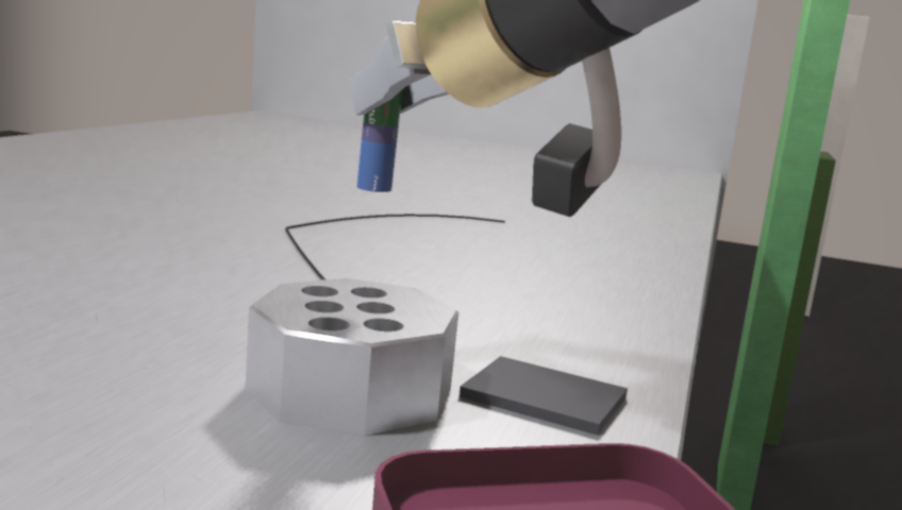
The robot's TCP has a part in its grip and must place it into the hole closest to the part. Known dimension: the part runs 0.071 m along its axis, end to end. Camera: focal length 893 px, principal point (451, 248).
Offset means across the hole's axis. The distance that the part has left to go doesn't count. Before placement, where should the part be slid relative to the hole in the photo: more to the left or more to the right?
It should be slid more to the right.
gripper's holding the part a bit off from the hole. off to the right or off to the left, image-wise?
to the left
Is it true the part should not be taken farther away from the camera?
Yes
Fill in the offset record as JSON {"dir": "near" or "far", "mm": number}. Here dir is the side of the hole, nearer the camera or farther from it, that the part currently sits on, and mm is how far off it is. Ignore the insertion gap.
{"dir": "far", "mm": 4.1}
